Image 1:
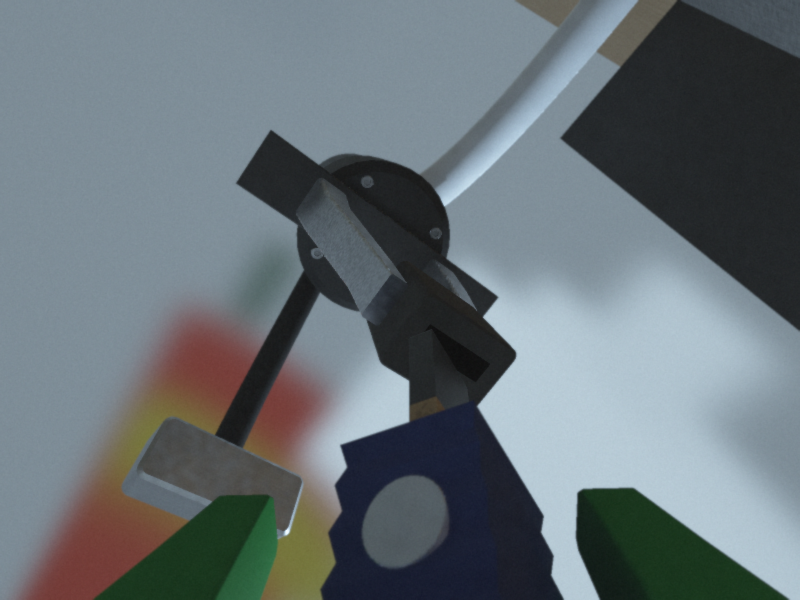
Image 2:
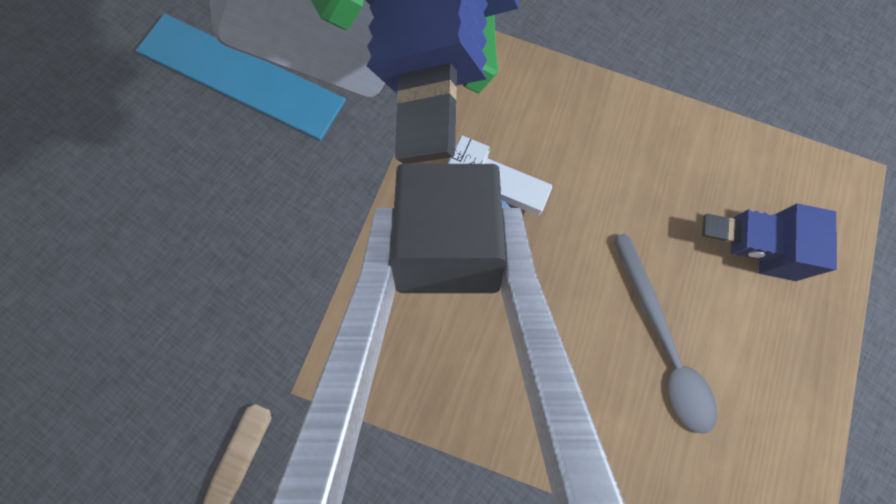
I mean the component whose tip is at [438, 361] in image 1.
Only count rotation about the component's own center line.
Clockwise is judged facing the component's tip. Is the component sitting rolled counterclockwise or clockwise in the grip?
Clockwise
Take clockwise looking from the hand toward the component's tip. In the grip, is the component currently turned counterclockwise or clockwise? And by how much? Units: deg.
Counterclockwise, 24.4°
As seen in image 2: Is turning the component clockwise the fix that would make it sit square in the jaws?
No
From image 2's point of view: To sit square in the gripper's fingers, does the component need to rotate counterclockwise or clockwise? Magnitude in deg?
Counterclockwise, 24.4°
